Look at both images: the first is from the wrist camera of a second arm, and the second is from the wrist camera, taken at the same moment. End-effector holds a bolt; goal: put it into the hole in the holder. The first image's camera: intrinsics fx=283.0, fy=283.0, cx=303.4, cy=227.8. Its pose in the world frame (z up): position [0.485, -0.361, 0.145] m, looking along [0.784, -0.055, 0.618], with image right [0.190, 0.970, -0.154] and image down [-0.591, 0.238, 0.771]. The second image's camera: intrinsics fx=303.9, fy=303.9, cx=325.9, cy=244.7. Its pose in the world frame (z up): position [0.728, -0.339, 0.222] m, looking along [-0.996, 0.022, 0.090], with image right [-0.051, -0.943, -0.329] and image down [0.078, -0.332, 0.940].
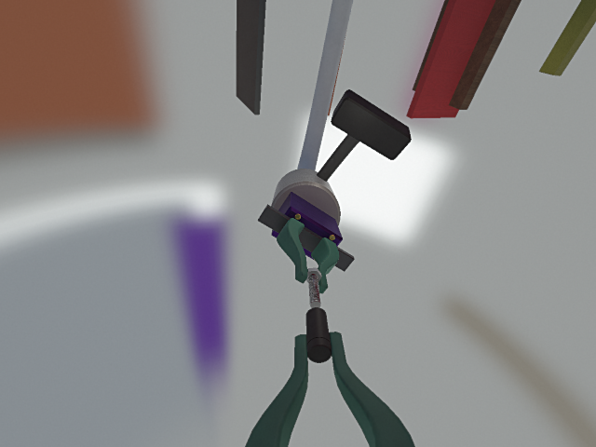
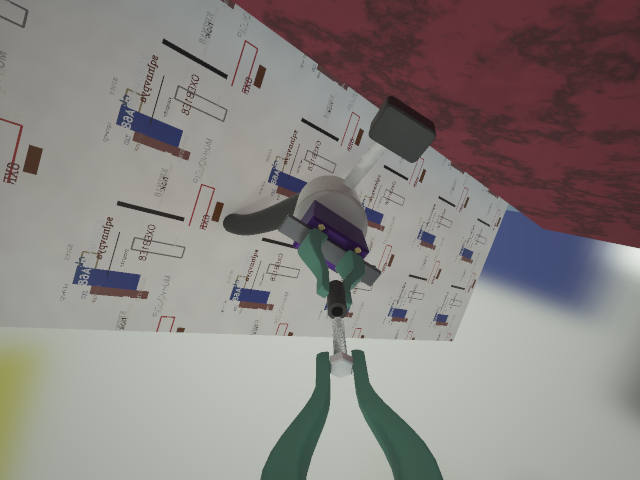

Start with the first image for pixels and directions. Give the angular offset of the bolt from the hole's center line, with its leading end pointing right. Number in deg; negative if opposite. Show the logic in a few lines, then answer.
Leading end at [315, 305]
30 mm back along its center line: [312, 275]
If it were straight, that would be at [312, 275]
The difference has a component of 0.1 px right
At about 1.59 px/mm, that's 0.1 / 1.59 = 0.1 mm
Its rear end leans asin(0.1 / 30) = 0° that way
So: 0
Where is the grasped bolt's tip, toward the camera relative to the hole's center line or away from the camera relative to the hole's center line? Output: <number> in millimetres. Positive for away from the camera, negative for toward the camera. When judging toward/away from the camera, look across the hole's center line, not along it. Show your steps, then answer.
The first image: leading end at [315, 305], hole at [316, 315]
The second image: leading end at [337, 321], hole at [337, 311]
Let g be the gap along the axis, d the offset away from the first image's camera, and s the offset to the right in the first image
s ≈ 0.1 mm
In the first image it looks 5.4 mm out along the axis: 0.64 g - 0.77 d = 5.4
In the second image it looks 4.8 mm out along the axis: 0.58 g + 0.64 d - 0.51 s = 4.8
Solving: g = 8.4 mm, d = 0.0 mm
So: 0.0
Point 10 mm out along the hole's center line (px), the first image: [315, 303]
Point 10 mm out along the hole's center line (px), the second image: [338, 323]
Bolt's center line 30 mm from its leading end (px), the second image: [341, 366]
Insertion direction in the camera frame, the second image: [-0.01, -0.39, 0.92]
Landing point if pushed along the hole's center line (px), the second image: [337, 311]
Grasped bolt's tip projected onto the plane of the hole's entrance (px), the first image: [316, 315]
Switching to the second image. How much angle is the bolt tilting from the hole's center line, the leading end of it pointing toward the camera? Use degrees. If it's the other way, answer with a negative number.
0
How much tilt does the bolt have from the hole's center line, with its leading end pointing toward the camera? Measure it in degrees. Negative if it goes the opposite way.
0
